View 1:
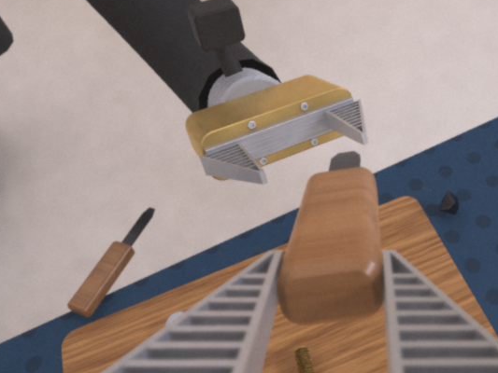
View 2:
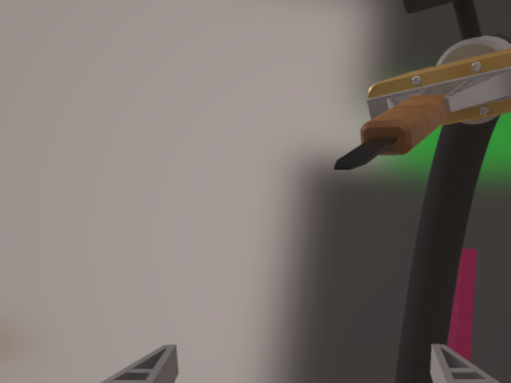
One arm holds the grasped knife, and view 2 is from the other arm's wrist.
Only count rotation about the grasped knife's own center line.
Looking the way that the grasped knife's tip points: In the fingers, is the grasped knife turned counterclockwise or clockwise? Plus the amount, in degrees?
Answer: 9° counterclockwise
